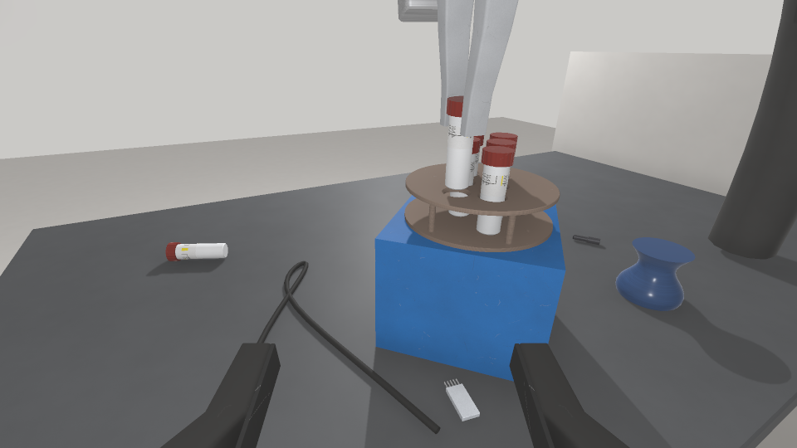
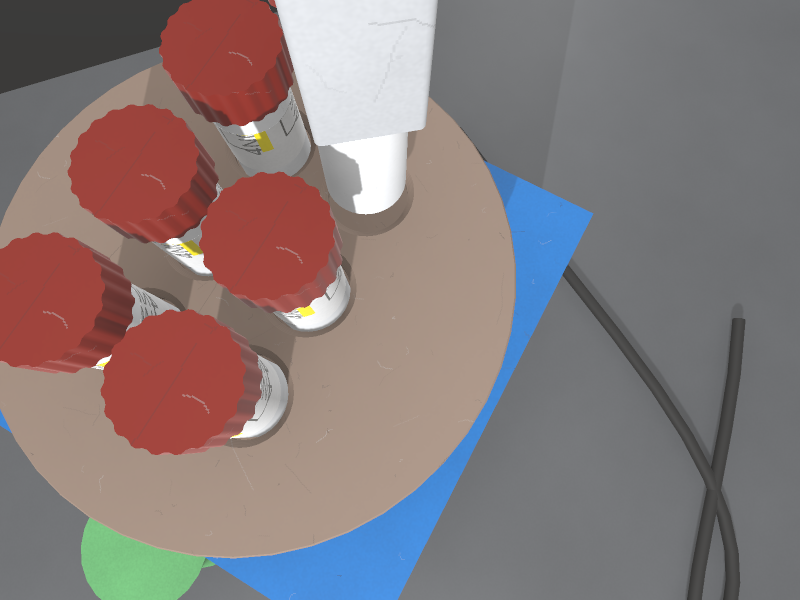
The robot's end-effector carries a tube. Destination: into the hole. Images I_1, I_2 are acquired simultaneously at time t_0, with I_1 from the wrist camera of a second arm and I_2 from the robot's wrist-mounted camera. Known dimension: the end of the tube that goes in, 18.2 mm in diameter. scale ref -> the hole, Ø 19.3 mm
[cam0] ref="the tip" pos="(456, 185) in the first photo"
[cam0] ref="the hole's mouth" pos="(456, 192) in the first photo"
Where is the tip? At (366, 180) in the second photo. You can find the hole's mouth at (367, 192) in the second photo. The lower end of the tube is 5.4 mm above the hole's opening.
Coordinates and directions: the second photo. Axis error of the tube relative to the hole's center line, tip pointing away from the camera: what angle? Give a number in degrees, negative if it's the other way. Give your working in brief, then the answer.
If it were straight, the tube would be seen about 26° from end-on
It's seen about 30° from end-on
Its rear end leans 30 - 26 = 4° away from the camera, so its tip points toward the camera
So: -4
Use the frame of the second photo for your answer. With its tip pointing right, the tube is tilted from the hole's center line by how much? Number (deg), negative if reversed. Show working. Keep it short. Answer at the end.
Tip at (366, 180)
10 mm back along its center line: (364, 156)
If it were straight, that would be at (362, 159)
The difference has a component of 2.3 px right
At about 4.72 px/mm, that's 2.3 / 4.72 = 0.5 mm
Its rear end leans asin(0.5 / 10) = 3° that way, so its tip points left
So: -3
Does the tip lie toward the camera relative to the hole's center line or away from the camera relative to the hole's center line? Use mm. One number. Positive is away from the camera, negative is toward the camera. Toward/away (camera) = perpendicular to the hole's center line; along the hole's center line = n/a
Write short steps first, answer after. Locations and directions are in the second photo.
The second photo: tip at (366, 180), hole at (367, 192)
The first photo: tip at (456, 185), hole at (456, 192)
Let g be the gap along the axis, d the offset away from the second photo's camera, and s the offset to the right in the second photo
s ≈ 0.3 mm
In the second photo it looks 2.6 mm out along the axis: 0.43 g + 0.9 d = 2.6
In the first photo it looks 5.0 mm out along the axis: 0.94 g - 0.28 d - 0.17 s = 5.0
Solving: g = 5.5 mm, d = 0.3 mm
So: 0.3
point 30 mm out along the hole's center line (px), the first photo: (459, 153)
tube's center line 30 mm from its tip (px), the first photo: (459, 147)
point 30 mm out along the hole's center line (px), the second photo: (354, 122)
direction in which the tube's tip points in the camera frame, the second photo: [-0.01, 0.30, 0.95]
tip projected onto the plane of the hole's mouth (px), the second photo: (368, 190)
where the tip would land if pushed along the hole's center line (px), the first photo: (456, 192)
